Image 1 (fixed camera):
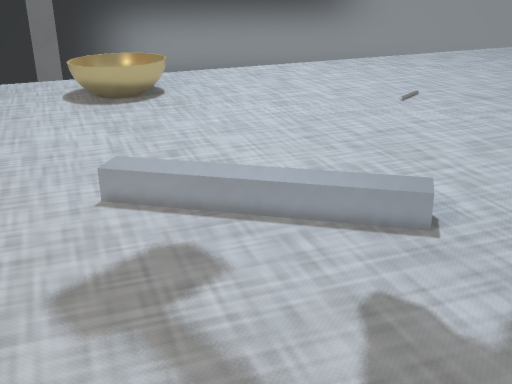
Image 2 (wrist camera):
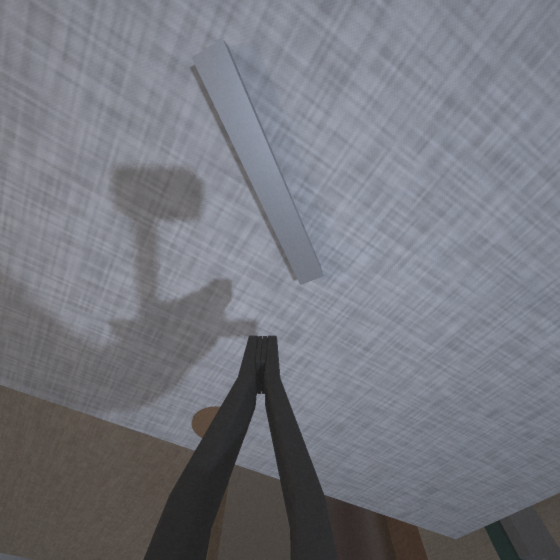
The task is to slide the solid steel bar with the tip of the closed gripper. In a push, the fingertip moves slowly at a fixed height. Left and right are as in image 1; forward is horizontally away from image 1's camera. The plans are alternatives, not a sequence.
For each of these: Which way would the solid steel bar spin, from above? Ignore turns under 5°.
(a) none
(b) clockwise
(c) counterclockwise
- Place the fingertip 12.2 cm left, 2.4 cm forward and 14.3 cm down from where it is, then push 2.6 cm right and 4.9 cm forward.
b
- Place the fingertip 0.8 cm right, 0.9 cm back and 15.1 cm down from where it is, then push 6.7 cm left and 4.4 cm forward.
a
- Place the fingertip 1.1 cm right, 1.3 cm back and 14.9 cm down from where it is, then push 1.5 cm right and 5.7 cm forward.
c
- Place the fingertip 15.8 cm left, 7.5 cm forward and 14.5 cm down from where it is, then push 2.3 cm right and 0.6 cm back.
a
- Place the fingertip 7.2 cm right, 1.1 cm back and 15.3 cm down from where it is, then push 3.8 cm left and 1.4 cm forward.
a
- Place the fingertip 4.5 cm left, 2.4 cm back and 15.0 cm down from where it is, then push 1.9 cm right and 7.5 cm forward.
c
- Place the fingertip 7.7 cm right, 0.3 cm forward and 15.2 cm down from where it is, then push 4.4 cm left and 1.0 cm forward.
a
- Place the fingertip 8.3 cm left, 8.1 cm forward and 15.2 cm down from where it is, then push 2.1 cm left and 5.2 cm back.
c
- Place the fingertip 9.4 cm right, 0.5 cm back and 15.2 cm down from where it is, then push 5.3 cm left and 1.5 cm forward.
a
